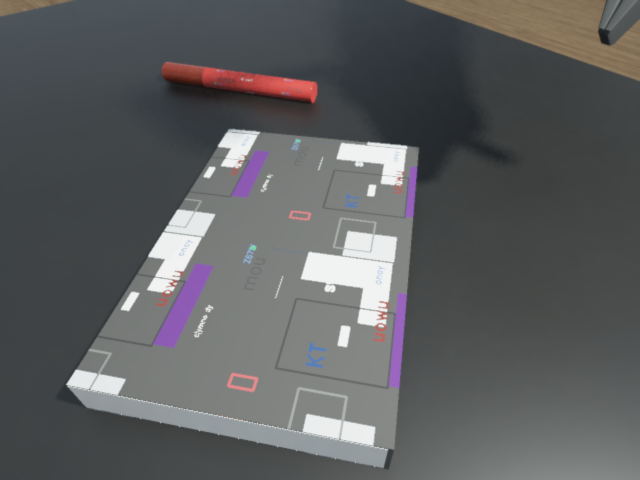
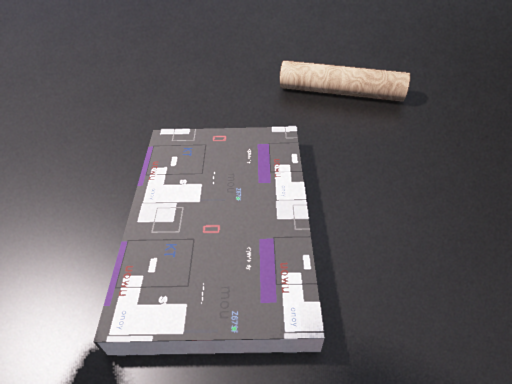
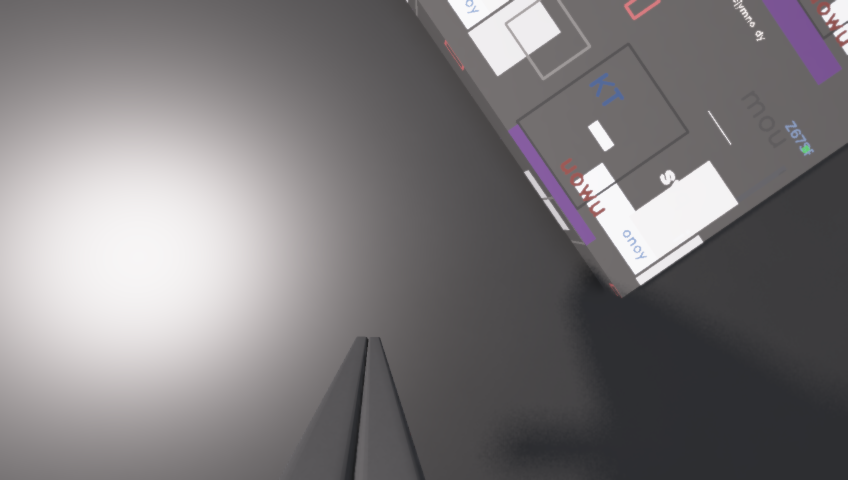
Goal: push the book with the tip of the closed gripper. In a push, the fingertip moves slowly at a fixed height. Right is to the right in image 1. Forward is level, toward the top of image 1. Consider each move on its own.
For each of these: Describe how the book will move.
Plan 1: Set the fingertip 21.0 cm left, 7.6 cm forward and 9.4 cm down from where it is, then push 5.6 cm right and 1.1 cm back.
It slides, and turns clockwise by about 15° (seen from above).
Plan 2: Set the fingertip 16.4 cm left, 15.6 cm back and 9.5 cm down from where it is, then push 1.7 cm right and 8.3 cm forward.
It slides along with almost no turn.
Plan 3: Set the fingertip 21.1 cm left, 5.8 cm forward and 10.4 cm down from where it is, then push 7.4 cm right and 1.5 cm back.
It slides, and turns clockwise by about 25° (seen from above).
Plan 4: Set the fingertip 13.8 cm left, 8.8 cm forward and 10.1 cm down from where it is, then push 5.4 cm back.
It slides along with almost no turn.
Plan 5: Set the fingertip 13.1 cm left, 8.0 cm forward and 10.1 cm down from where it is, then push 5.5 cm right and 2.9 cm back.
It slides, and turns clockwise by about 10° (seen from above).
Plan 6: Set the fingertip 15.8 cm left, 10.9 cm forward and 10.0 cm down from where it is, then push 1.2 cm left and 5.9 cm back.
It slides, and turns counterclockwise by about 10° (seen from above).
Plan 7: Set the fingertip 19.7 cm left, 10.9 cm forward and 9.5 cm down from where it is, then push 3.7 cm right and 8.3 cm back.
It slides along with almost no turn.
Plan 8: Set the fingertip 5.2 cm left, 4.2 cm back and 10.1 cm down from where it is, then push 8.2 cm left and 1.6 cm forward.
It slides along with almost no turn.
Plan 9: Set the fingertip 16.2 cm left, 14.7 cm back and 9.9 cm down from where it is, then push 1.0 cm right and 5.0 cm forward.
It slides along with almost no turn.
